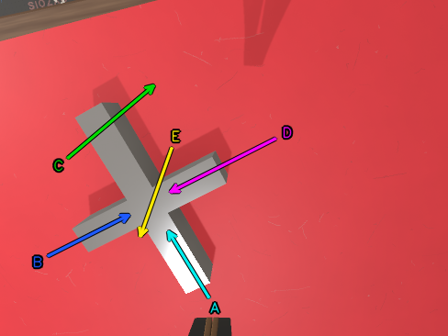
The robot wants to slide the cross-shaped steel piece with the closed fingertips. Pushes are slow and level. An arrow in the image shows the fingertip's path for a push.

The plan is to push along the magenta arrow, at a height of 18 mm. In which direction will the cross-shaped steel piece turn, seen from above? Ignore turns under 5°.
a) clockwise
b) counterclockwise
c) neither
c
